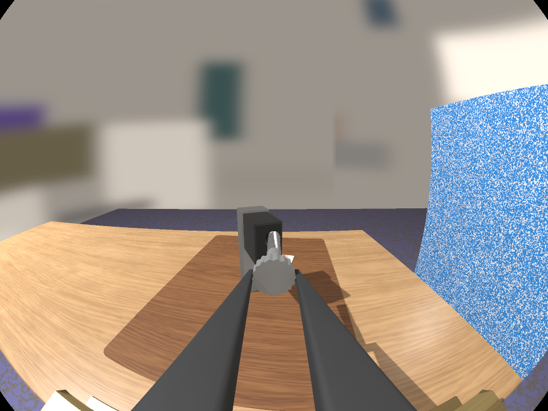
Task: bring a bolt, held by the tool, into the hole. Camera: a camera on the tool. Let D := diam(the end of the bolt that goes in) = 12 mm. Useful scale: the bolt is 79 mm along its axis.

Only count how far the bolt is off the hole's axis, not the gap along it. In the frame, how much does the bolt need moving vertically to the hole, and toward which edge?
6 mm, toward the bottom edge
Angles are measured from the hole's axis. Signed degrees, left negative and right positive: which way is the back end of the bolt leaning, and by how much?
-22°
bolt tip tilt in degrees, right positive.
22
